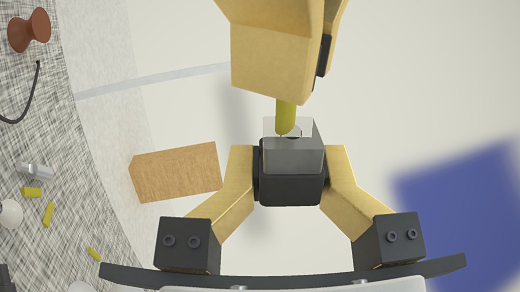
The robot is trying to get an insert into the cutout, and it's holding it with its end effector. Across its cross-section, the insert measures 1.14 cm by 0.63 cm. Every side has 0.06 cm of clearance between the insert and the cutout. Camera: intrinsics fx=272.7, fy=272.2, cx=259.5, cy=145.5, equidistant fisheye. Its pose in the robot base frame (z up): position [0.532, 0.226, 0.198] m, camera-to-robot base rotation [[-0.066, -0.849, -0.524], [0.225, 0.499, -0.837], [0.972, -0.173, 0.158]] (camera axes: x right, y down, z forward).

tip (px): [285, 125]
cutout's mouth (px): [291, 130]
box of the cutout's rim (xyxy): [280, 123, 301, 139]
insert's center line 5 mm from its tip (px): [285, 114]
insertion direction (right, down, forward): [0.00, 0.86, 0.51]
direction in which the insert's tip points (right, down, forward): [0.01, 0.73, 0.69]
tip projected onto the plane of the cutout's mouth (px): [285, 128]
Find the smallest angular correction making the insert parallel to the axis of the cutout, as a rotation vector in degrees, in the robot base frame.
[1, -3, -12]
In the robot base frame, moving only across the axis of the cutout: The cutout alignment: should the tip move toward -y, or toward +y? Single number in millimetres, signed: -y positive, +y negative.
-2.2
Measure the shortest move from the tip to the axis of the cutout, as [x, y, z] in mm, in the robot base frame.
[-0.1, 2.2, 1.6]
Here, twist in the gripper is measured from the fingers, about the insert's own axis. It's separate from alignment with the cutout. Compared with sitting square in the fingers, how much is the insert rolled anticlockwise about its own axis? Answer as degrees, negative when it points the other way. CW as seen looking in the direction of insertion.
-1
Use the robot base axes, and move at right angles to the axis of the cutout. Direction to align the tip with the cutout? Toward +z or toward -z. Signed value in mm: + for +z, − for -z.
1.6
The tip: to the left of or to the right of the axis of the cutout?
left
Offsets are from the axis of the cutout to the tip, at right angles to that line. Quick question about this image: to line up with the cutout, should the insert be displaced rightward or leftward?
It should be displaced rightward.
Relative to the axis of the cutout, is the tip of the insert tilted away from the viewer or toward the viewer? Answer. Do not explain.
away
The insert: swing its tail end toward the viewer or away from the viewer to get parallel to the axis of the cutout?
away
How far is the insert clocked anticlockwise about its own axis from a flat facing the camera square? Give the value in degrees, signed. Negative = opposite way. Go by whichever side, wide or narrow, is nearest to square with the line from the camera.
-21
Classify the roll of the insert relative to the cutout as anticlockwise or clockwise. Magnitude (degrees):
clockwise, 27 degrees
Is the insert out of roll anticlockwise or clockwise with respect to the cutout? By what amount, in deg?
clockwise, 27 degrees
